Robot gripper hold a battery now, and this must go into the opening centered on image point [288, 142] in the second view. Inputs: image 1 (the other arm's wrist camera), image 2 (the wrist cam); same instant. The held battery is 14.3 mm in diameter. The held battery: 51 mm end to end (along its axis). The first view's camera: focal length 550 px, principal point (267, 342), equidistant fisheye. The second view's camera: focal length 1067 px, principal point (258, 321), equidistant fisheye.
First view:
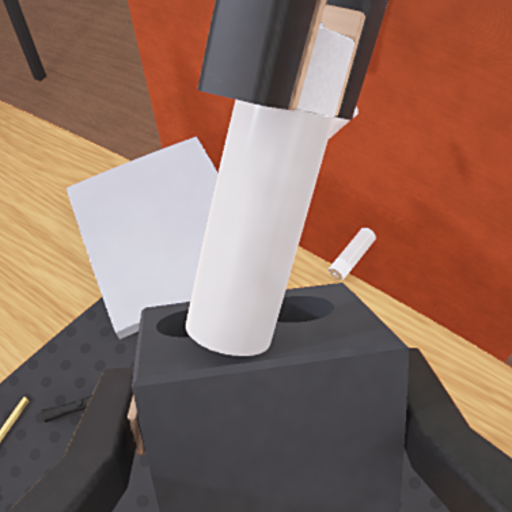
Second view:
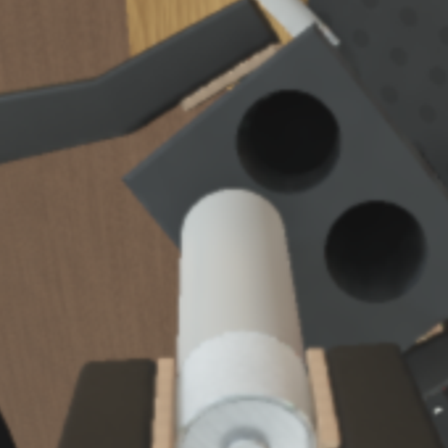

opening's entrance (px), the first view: (194, 321)
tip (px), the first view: (228, 335)
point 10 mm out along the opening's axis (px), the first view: (187, 271)
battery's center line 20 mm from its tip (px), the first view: (256, 220)
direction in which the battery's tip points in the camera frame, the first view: [-0.24, 0.86, 0.45]
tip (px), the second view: (233, 235)
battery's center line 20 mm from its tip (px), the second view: (237, 305)
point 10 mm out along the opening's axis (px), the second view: (287, 146)
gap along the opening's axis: 2.2 mm
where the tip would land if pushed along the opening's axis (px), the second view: (234, 233)
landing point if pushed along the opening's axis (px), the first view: (229, 347)
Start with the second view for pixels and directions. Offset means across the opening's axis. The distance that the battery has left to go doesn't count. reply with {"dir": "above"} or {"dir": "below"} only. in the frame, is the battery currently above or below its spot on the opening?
{"dir": "below"}
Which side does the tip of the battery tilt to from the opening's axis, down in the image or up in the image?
up
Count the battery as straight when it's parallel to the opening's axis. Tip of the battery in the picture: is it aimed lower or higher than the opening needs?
higher
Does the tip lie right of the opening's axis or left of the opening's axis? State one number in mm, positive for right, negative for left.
-7.7
